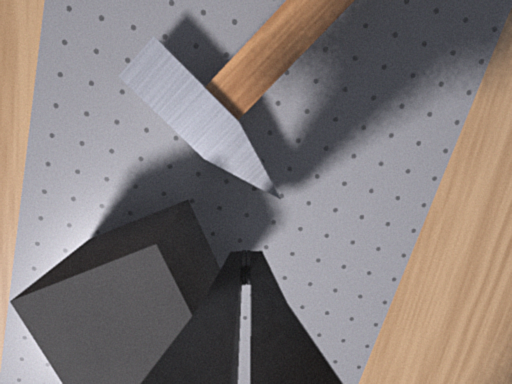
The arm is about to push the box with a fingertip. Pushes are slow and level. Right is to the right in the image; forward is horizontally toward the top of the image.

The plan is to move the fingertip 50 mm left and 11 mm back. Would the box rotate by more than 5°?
Yes
